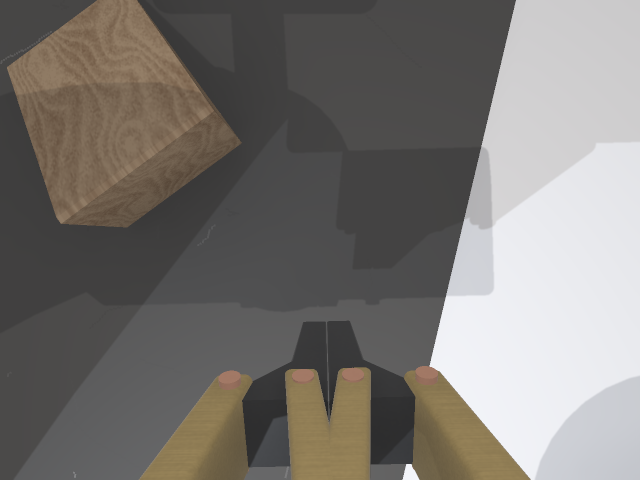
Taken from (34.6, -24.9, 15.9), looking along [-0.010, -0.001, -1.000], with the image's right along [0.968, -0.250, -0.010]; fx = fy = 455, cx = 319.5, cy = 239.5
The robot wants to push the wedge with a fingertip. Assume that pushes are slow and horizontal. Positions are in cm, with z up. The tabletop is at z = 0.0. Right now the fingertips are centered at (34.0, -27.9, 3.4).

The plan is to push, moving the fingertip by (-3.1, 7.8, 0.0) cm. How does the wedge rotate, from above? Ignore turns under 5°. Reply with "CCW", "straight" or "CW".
CCW

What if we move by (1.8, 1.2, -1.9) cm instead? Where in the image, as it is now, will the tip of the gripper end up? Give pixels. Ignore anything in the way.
(372, 281)
